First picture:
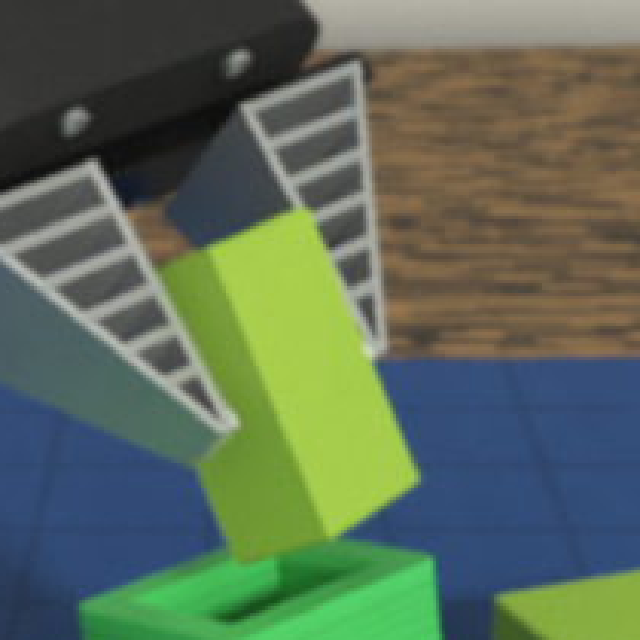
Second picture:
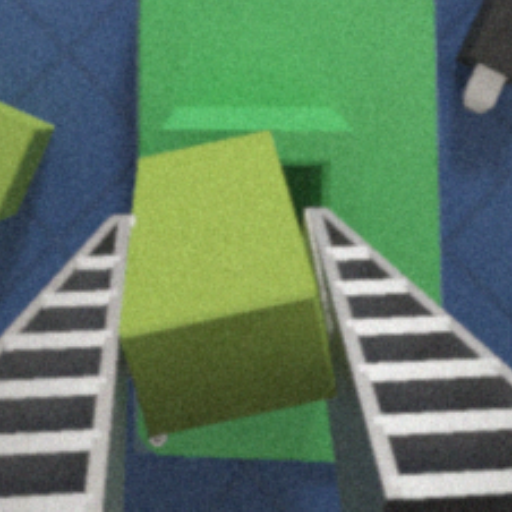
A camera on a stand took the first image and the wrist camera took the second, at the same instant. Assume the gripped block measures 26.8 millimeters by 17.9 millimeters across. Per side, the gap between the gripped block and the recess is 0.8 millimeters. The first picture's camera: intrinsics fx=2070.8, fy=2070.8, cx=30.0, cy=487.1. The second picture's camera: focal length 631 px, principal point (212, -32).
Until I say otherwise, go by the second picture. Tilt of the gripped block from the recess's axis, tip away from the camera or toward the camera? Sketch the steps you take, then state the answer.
If it were straight, the gripped block would be seen about 15° from end-on
It's seen about 31° from end-on
Its rear end leans 31 - 15 = 16° away from the camera, so its tip points toward the camera
Answer: Toward

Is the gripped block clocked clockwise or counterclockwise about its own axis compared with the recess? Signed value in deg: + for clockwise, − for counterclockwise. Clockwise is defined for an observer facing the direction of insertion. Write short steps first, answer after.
Across its tip, its midline runs from (152, 195) to (274, 168)
Matched to the recess, that would run from (150, 183) to (275, 180)
So it's rolled about 12° counterclockwise
Answer: -12

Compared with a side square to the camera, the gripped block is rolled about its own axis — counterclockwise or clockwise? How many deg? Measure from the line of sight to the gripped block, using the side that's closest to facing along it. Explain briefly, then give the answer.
Across its tip, its midline runs from (152, 195) to (274, 168)
Square to the camera, that would run from (151, 188) to (275, 175)
So it's rolled about 7° counterclockwise
Answer: Counterclockwise, 7 deg

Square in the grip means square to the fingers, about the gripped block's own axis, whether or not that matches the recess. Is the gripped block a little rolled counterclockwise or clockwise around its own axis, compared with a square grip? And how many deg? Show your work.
Across its tip, its midline runs from (152, 195) to (274, 168)
Square in the fingers, that would run from (150, 183) to (275, 179)
So it's rolled about 12° counterclockwise
Answer: Counterclockwise, 12 deg

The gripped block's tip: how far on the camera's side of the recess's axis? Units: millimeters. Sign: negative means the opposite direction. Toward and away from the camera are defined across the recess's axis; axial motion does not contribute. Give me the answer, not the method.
+7.8

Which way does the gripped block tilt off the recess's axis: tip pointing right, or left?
Left

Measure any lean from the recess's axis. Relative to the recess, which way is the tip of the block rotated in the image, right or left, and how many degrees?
Left, 7 degrees

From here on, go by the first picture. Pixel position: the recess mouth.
(254, 581)

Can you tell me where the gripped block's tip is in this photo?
(329, 524)

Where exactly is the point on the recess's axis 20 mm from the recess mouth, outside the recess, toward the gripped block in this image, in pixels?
(239, 455)

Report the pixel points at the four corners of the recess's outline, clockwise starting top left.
(144, 599), (274, 547), (364, 563), (232, 618)

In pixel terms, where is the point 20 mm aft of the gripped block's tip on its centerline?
(279, 403)

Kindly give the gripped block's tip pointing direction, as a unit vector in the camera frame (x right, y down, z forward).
[0.39, 0.92, 0.08]

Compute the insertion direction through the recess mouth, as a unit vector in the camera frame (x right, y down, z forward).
[0.14, 0.96, 0.24]

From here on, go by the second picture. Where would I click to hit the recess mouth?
(256, 212)

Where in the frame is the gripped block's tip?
(213, 181)

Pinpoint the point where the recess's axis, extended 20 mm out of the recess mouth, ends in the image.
(258, 247)

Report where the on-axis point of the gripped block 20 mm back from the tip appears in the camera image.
(219, 244)

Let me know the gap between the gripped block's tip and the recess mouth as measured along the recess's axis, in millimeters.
7.6 mm

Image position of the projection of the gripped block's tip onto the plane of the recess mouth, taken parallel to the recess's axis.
(215, 172)

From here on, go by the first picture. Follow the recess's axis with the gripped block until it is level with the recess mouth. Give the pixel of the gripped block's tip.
(335, 572)

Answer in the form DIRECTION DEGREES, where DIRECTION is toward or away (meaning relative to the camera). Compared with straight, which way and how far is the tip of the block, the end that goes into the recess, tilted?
toward 8

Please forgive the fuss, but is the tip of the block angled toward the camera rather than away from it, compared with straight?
Yes
